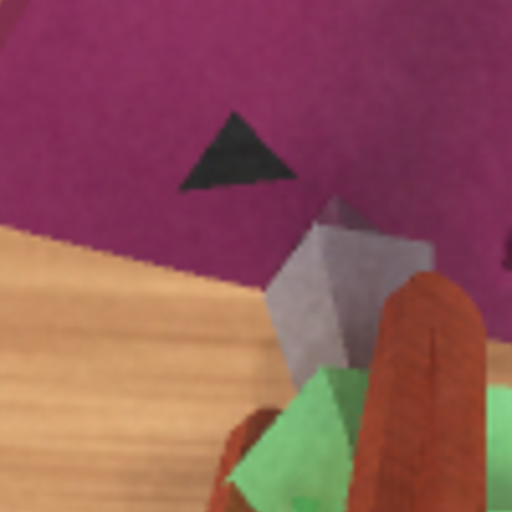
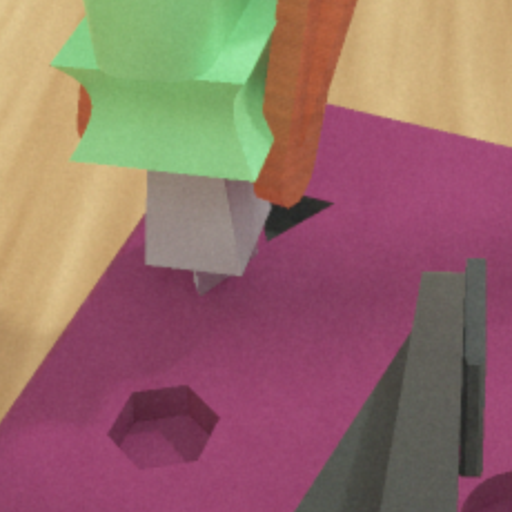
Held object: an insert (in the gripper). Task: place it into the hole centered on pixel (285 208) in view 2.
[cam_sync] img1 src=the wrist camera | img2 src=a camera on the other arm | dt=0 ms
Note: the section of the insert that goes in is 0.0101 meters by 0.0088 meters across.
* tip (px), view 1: (338, 226)
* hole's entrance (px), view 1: (236, 160)
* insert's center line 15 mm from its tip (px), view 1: (362, 350)
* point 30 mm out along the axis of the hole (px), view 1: (292, 412)
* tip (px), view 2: (214, 266)
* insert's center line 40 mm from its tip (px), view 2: (179, 5)
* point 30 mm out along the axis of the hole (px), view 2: (290, 30)
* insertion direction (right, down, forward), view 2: [-0.09, 0.83, 0.54]
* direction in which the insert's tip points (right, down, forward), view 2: [0.01, 0.85, 0.53]
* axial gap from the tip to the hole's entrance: 0.6 mm
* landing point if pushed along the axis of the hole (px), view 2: (214, 269)
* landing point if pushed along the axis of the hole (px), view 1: (336, 222)

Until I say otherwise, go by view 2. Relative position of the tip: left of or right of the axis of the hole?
left

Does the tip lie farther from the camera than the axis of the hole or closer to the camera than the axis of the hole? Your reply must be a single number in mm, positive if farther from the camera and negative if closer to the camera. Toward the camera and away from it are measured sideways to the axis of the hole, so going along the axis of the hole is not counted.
-11.5

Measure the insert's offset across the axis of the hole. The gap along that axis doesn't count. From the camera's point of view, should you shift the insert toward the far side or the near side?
The far side

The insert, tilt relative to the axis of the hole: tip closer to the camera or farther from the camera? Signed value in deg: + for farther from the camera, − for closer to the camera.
-2

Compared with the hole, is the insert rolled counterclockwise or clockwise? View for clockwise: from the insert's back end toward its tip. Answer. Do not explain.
counterclockwise

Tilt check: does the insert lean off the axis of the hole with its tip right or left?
right

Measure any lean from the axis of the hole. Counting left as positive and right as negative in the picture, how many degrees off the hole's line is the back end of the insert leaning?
5°

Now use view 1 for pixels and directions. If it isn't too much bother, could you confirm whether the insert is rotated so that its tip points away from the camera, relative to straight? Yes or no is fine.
No

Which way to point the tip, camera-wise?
Away from the camera.
